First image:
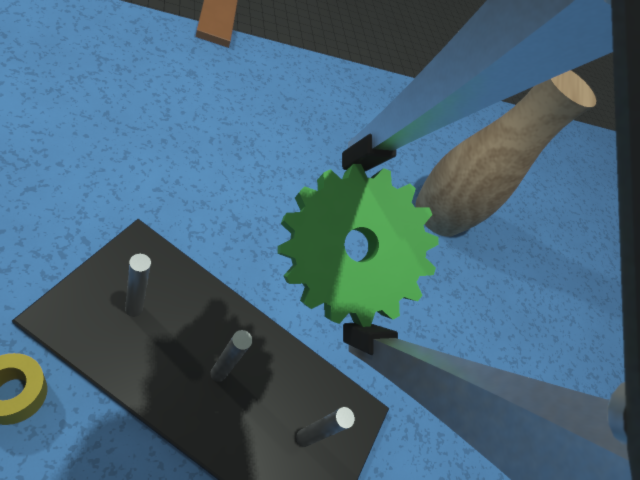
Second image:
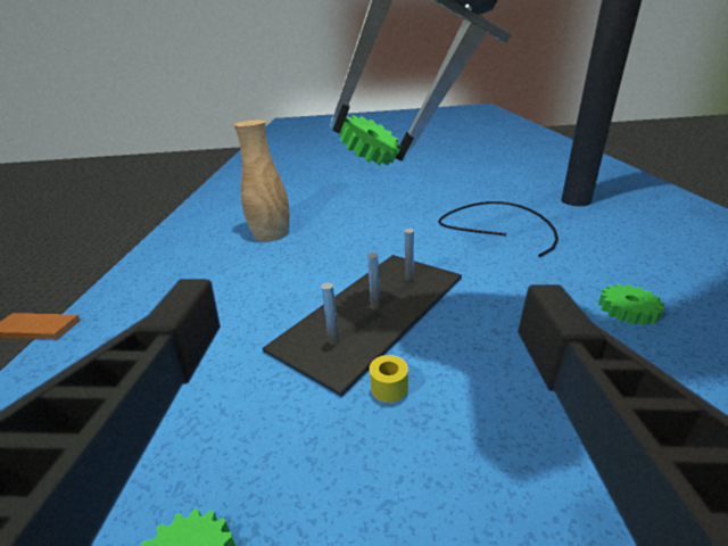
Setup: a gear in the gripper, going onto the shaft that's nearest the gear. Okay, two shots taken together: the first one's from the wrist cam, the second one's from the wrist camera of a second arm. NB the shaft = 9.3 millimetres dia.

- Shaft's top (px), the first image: (242, 339)
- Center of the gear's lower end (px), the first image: (352, 246)
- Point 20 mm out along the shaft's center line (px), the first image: (253, 324)
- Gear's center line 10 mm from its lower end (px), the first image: (360, 244)
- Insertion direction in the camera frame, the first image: [-0.37, 0.51, 0.78]
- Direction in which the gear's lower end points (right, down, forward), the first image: [-0.17, 0.05, 0.98]
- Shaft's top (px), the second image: (372, 255)
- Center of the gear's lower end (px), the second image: (366, 146)
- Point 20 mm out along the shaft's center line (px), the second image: (371, 234)
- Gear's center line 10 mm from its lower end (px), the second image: (372, 135)
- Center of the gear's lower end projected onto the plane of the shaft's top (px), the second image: (372, 247)
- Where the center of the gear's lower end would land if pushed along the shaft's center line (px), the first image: (271, 340)
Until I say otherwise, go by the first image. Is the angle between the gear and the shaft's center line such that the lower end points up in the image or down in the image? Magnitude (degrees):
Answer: Up, 30 deg
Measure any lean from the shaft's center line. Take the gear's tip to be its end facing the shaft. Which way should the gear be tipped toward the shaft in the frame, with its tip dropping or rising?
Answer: dropping
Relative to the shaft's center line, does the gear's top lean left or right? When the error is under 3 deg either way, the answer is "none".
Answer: Left
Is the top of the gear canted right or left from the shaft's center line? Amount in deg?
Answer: Left, 9 deg
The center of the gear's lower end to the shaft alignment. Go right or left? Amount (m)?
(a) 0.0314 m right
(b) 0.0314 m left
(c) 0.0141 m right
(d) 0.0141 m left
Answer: d
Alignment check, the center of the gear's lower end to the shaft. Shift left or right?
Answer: Left
